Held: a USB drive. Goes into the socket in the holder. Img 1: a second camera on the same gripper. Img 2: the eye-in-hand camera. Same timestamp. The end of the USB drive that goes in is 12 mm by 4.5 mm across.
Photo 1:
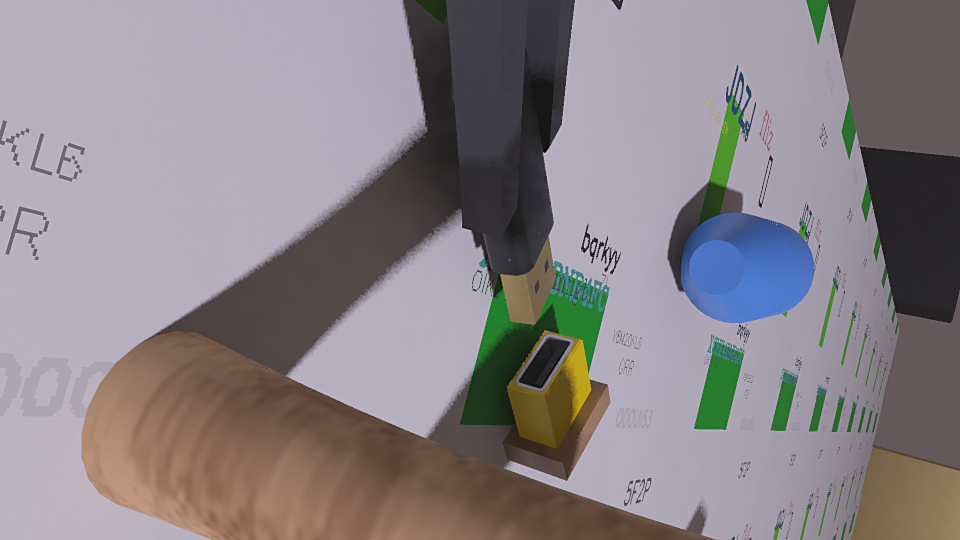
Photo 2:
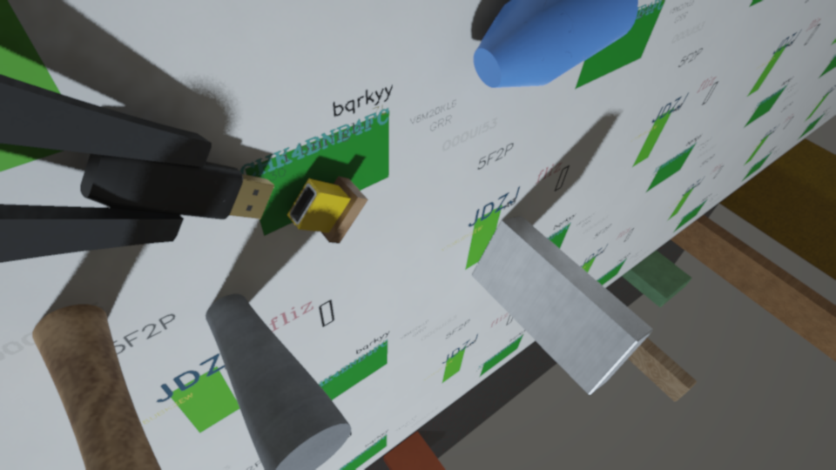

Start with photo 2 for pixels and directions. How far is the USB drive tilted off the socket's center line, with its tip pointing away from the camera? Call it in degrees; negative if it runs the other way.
1
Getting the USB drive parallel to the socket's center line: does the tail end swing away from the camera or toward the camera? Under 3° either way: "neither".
neither
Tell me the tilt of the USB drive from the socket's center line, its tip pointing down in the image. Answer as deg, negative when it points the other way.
-1
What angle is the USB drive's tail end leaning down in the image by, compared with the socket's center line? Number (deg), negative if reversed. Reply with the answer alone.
1
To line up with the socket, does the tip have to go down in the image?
no
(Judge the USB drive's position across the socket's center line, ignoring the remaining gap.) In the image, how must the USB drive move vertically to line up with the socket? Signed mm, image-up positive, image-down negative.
+1 mm
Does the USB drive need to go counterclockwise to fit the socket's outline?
No
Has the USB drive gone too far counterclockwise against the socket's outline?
Yes
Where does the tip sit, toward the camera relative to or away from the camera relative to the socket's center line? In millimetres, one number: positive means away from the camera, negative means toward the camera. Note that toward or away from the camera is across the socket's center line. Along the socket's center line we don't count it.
0
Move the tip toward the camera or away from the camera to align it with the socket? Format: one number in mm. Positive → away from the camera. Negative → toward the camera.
0
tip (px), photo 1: (533, 299)
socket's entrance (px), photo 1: (544, 361)
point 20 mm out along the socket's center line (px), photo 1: (527, 280)
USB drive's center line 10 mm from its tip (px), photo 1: (525, 255)
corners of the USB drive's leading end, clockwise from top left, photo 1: (532, 275), (556, 278), (535, 325), (510, 322)
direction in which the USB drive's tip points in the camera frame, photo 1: [0.18, 0.75, 0.63]
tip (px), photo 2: (264, 199)
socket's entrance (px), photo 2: (302, 204)
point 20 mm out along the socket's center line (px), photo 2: (252, 195)
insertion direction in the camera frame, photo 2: [0.58, 0.08, 0.81]
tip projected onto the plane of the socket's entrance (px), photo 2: (303, 206)
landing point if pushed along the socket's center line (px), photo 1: (547, 364)
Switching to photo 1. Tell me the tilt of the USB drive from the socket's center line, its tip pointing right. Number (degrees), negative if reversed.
-1
